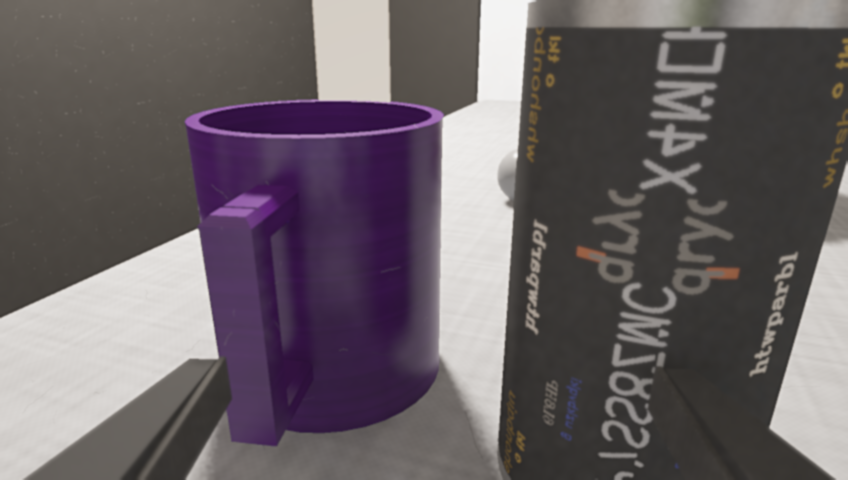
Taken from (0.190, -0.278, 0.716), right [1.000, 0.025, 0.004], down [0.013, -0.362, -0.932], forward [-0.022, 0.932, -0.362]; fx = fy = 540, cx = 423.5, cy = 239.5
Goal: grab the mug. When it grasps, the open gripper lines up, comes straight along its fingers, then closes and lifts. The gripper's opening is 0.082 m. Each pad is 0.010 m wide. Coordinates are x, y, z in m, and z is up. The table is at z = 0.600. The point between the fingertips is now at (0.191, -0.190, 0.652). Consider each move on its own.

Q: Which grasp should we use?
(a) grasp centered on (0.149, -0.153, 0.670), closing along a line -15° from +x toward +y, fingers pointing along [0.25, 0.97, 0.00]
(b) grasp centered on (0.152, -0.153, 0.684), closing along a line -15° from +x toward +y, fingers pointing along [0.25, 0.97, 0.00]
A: (a)

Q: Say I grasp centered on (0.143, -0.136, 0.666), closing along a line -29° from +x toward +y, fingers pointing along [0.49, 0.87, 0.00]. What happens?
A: It's held firmly, and lifts cleanly.

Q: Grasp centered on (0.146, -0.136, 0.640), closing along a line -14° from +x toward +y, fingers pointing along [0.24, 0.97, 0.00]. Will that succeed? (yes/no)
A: yes

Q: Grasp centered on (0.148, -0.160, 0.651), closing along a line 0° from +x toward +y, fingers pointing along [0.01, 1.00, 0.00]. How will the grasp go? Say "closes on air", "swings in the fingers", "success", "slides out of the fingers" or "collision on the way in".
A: success

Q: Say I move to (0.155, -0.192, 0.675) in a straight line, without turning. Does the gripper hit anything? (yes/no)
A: no
